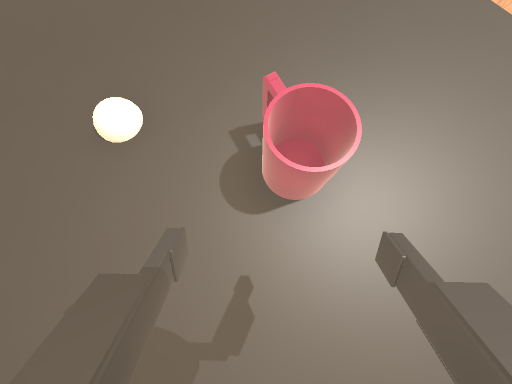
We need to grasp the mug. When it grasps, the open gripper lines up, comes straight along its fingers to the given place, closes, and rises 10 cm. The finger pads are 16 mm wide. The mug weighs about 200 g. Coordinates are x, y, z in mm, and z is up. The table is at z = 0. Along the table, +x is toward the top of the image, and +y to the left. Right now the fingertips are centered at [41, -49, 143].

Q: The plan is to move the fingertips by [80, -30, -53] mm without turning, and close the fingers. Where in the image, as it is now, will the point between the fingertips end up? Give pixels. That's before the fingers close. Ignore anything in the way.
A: [313, 134]

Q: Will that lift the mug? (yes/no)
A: yes

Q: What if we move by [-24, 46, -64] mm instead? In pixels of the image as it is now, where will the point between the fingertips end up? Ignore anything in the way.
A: [207, 282]

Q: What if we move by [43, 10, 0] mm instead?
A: [259, 152]

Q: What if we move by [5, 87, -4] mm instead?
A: [95, 232]

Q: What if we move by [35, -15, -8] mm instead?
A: [308, 174]

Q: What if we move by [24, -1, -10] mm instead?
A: [280, 196]

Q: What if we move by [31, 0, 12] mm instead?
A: [282, 169]

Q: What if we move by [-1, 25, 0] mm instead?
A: [225, 246]

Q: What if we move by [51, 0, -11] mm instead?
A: [277, 146]
